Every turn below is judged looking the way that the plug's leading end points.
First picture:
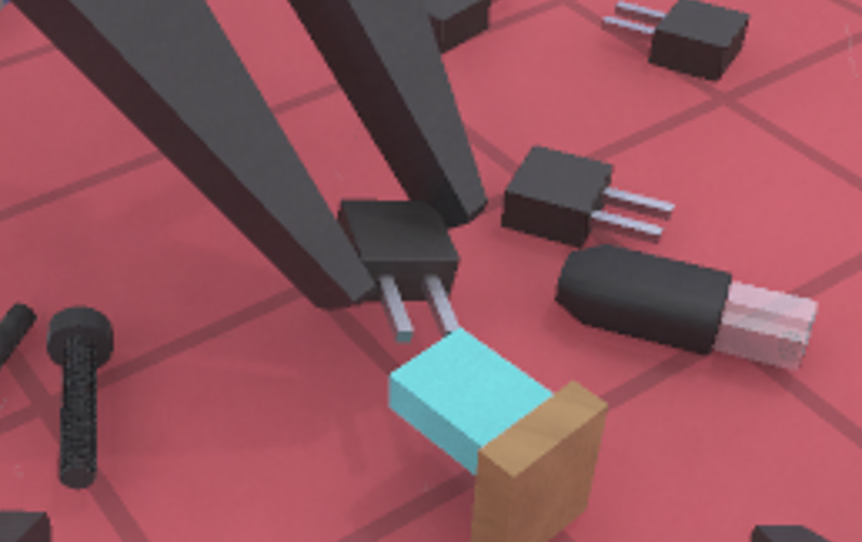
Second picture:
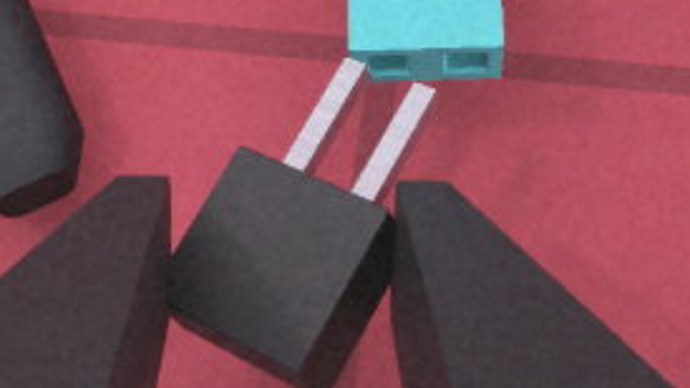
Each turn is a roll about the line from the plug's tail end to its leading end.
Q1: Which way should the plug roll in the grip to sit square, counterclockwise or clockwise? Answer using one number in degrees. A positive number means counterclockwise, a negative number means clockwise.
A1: -20
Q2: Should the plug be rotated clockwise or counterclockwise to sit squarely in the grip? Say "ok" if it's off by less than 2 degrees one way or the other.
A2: clockwise
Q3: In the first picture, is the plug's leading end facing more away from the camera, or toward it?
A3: toward
